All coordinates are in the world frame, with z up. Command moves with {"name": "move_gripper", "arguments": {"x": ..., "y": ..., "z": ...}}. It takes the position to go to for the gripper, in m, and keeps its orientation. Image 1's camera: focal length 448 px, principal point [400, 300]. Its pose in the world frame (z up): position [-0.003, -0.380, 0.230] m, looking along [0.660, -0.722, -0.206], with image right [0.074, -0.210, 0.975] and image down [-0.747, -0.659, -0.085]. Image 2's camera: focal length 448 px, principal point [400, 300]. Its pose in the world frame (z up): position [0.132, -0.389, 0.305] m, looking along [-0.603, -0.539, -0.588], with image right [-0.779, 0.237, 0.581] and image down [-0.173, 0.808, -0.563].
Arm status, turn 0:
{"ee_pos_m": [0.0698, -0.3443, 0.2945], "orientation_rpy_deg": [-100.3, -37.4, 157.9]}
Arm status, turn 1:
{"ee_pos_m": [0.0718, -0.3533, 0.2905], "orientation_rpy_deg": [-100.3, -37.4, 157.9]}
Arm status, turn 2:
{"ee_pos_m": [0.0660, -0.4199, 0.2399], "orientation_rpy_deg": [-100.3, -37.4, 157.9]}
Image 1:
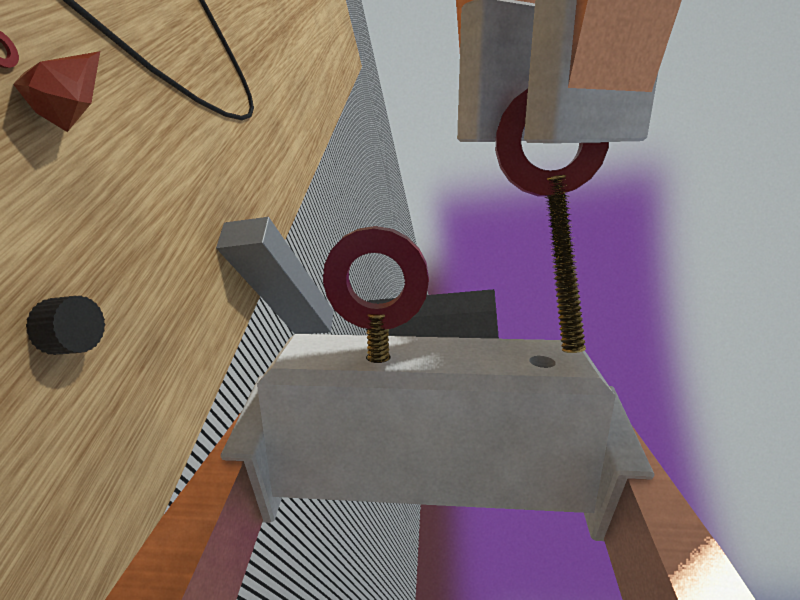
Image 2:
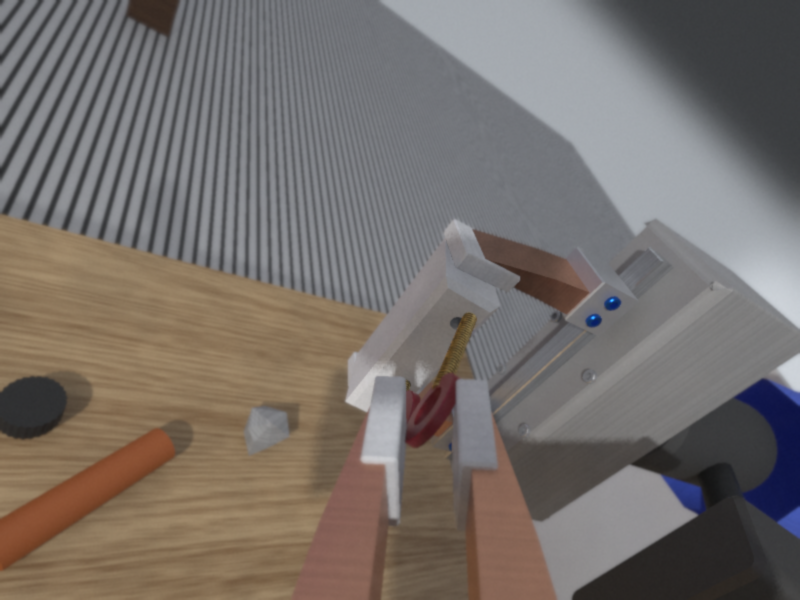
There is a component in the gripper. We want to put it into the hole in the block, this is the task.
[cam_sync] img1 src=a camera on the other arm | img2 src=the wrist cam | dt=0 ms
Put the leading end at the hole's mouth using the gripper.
{"name": "move_gripper", "arguments": {"x": 0.0651, "y": -0.4215, "z": 0.2347}}

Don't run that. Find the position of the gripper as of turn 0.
[0.0698, -0.3443, 0.2945]

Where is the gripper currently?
[0.0660, -0.4199, 0.2399]
